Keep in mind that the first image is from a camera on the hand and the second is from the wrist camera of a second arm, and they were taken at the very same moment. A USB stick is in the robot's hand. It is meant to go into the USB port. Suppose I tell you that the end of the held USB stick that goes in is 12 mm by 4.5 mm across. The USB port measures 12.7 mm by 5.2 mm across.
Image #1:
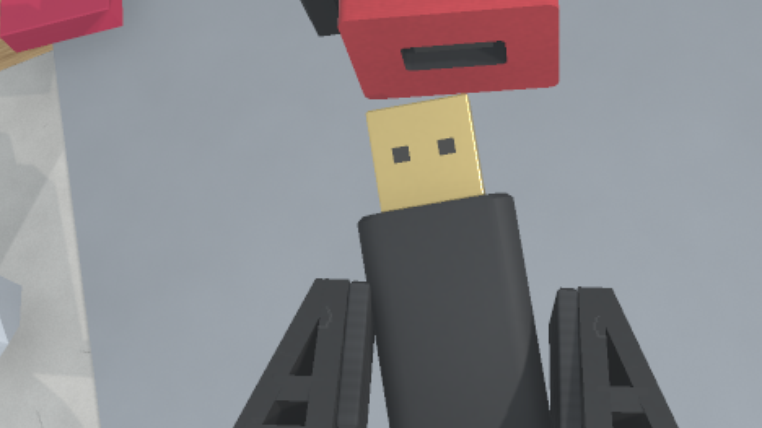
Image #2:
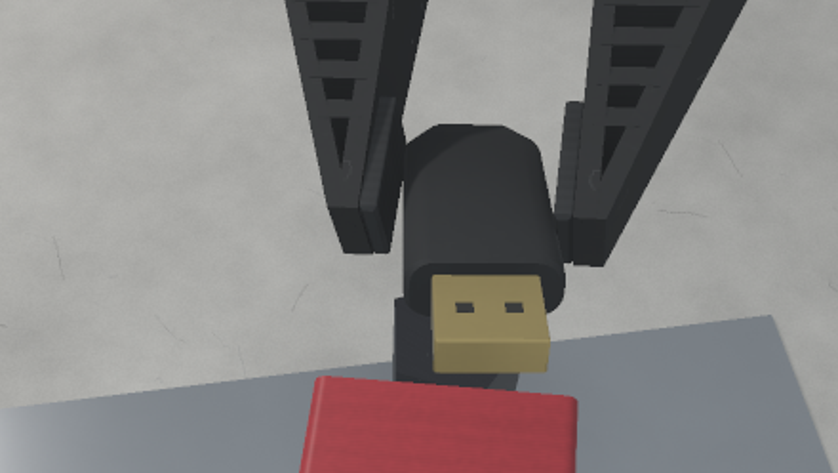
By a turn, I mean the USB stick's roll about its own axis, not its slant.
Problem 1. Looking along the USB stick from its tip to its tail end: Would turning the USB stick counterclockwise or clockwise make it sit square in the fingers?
counterclockwise
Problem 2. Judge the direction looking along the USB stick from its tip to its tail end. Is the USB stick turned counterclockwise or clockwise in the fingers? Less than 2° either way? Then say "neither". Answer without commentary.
clockwise
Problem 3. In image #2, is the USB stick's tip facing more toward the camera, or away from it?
toward
